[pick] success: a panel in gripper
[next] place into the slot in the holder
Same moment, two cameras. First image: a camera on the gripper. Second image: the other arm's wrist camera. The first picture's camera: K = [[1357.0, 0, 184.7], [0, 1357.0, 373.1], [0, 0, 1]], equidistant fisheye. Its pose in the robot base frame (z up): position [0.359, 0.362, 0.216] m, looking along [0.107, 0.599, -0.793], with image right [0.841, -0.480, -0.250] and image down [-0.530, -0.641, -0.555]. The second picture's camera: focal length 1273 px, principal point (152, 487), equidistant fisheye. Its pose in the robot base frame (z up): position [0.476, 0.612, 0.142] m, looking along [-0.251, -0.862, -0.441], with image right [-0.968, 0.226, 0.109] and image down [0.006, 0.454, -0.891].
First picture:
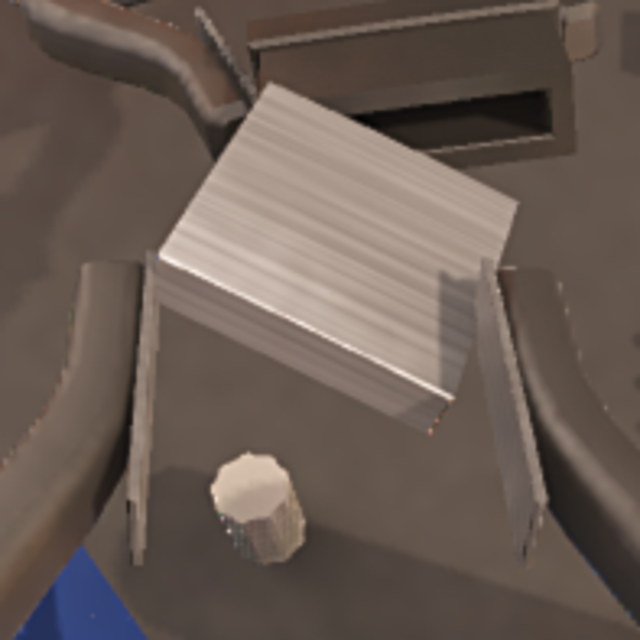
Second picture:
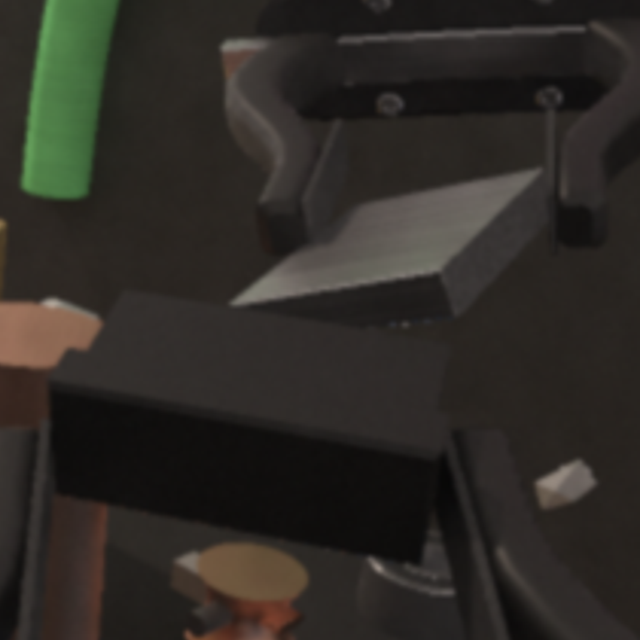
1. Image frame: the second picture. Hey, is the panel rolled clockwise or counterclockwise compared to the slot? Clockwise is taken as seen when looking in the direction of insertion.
Clockwise
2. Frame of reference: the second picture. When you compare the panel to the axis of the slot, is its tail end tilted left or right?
Right
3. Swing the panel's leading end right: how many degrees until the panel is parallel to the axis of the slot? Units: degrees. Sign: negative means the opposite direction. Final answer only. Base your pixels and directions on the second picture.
18
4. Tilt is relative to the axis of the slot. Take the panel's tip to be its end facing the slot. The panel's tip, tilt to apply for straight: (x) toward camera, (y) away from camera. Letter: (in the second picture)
x
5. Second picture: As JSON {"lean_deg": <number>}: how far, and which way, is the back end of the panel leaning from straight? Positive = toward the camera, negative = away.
{"lean_deg": 5}
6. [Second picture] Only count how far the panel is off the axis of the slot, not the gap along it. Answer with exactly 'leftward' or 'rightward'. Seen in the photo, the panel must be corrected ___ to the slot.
leftward
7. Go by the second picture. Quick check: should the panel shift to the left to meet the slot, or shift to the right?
It should shift to the left.
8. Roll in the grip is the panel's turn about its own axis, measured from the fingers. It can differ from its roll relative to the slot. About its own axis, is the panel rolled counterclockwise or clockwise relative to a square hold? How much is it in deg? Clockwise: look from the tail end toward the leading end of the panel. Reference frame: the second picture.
16° clockwise
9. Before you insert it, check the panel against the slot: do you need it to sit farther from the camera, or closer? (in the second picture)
Farther
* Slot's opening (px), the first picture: (421, 129)
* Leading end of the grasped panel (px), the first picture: (385, 159)
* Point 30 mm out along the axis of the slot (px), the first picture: (444, 263)
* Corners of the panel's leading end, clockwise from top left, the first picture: (270, 81), (518, 201), (497, 238), (254, 120)
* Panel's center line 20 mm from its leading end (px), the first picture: (340, 253)
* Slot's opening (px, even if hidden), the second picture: (280, 362)
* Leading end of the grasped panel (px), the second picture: (337, 310)
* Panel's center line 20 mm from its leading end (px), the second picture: (404, 249)
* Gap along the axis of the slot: 10.3 mm
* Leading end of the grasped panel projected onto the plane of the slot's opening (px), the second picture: (323, 352)
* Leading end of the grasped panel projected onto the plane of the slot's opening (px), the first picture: (380, 118)
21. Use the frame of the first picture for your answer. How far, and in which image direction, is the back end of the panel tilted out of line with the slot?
19° to the left
